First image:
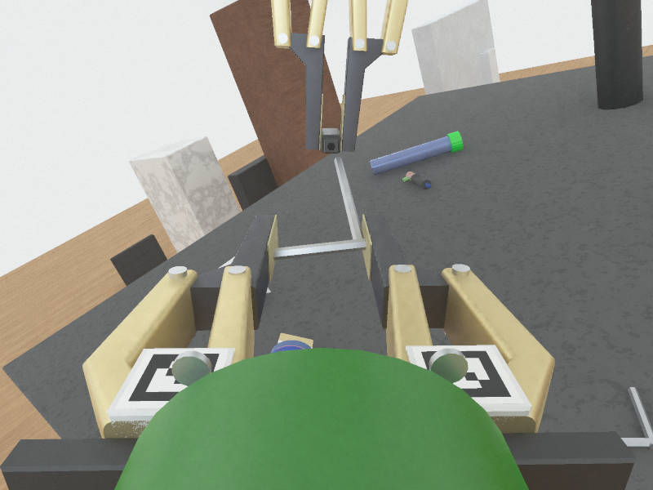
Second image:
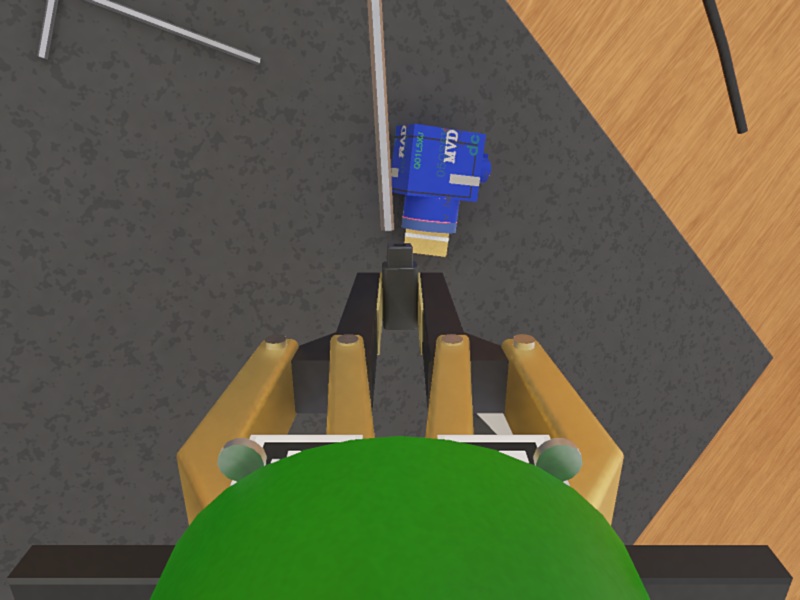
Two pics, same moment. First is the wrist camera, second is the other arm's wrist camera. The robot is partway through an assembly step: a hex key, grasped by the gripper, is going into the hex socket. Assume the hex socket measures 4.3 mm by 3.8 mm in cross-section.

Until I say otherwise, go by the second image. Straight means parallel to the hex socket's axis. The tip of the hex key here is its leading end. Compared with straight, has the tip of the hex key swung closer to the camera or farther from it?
closer
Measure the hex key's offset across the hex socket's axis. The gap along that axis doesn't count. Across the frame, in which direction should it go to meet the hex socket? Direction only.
right
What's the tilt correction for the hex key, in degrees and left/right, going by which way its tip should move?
2.6° left
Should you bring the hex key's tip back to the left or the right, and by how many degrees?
The left, 2.6°
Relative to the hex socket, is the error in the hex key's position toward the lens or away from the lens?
Away from the lens
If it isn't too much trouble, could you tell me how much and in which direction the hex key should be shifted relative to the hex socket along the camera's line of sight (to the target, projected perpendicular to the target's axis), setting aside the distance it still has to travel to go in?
5.8 mm toward the camera
